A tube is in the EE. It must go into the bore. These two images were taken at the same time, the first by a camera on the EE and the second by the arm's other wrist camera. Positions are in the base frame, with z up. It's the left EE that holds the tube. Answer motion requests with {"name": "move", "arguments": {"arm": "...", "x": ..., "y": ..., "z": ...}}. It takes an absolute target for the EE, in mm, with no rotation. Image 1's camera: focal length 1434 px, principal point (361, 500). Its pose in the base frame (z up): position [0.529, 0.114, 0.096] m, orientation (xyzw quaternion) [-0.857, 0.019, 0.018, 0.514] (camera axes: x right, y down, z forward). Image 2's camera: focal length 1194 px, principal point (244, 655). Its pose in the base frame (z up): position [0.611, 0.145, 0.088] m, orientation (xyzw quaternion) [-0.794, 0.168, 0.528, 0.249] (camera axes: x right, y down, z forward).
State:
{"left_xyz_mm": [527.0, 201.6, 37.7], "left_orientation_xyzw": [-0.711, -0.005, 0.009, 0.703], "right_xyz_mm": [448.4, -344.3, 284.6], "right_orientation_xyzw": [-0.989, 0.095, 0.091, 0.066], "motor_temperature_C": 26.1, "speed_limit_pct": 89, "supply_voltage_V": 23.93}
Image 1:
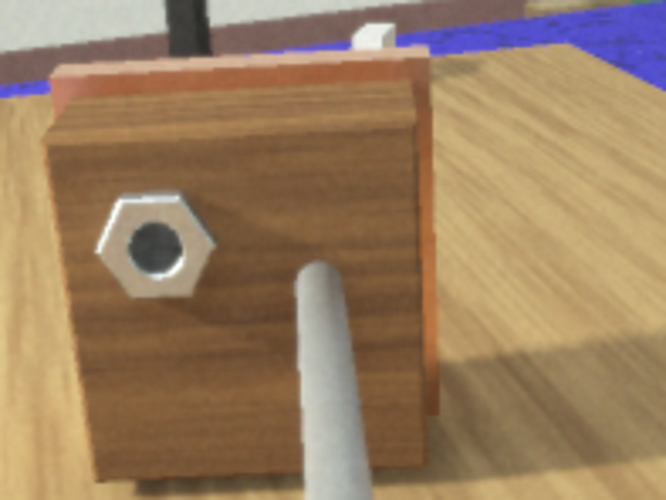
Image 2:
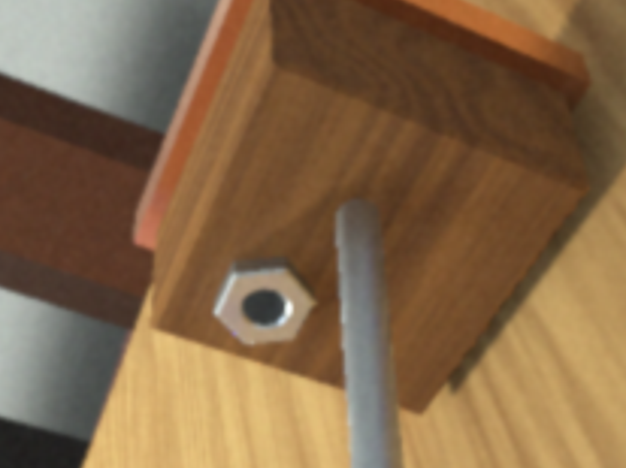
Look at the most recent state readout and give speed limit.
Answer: 89%
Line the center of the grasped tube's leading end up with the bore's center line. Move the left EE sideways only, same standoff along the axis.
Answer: {"name": "move", "arguments": {"arm": "left", "x": 505.9, "y": 201.7, "z": 42.8}}
